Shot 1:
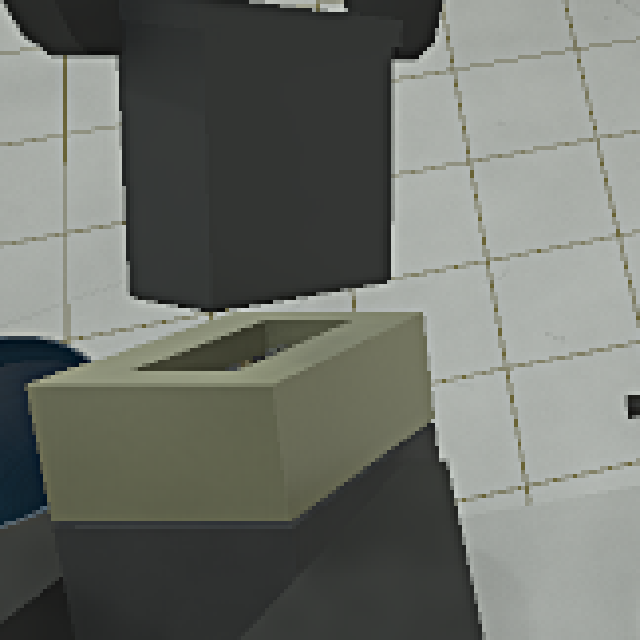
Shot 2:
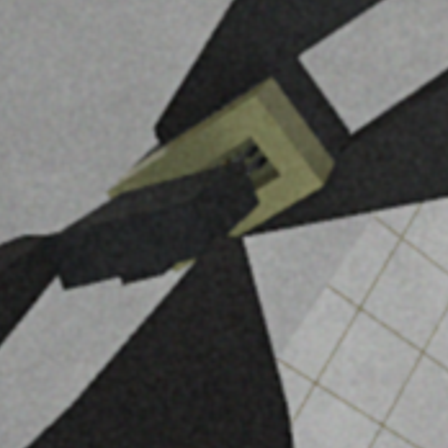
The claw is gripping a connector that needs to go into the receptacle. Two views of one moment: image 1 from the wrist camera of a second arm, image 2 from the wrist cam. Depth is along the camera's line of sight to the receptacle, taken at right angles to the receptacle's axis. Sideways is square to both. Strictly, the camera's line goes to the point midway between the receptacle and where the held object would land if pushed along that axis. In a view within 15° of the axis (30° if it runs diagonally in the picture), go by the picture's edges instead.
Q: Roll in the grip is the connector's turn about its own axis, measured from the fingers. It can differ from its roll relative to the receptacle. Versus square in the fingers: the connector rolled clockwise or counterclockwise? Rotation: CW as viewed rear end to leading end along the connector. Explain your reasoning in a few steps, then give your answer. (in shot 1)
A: Across its leading end, its midline runs from (232, 284) to (310, 298)
Square in the fingers, that would run from (242, 283) to (300, 299)
So it's rolled about 15° counterclockwise
Final answer: counterclockwise
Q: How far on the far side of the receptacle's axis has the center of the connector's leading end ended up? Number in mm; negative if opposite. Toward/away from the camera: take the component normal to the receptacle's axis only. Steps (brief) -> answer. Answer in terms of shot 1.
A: Shot 1: leading end at (271, 291), receptacle at (251, 343)
Shot 2: leading end at (191, 197), receptacle at (213, 188)
Let g be the gap along the axis, d the offset away from shot 1's camera, and s the offset to the right in shot 1
s ≈ 1.8 mm
In shot 1 it looks 3.6 mm out along the axis: 0.99 g + 0.17 d = 3.6
In shot 2 it looks 2.8 mm out along the axis: 0.49 g + 0.86 d + 0.12 s = 2.8
Solving: g = 3.5 mm, d = 1.0 mm
Final answer: 1.0
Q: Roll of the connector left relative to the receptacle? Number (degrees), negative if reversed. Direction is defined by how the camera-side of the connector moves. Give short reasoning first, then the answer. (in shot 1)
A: Across its leading end, its midline runs from (232, 284) to (310, 298)
Matched to the receptacle, that would run from (225, 285) to (316, 296)
So it's rolled about 15° left
Final answer: 15
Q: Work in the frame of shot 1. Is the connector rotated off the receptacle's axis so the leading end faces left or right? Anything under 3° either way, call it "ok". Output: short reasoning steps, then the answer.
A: Leading end at (271, 291)
10 mm back along its center line: (268, 148)
If it were straight, that would be at (251, 147)
The difference has a component of 16.6 px right
At about 15.71 px/mm, that's 16.6 / 15.71 = 1.1 mm
Its rear end leans asin(1.1 / 10) = 6° that way, so its leading end points left
Final answer: left
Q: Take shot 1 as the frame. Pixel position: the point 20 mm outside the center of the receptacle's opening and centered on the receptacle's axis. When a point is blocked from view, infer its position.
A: (208, 48)
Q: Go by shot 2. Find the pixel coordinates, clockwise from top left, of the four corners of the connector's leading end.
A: (121, 191), (244, 159), (261, 203), (140, 234)
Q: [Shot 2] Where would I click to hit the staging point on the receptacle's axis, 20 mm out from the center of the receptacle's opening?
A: (164, 251)
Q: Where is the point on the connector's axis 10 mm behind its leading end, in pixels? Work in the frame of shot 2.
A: (160, 220)
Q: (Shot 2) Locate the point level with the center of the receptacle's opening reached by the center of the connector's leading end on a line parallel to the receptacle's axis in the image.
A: (199, 187)
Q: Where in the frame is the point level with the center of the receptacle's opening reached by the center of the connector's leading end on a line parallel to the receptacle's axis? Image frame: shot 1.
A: (277, 339)
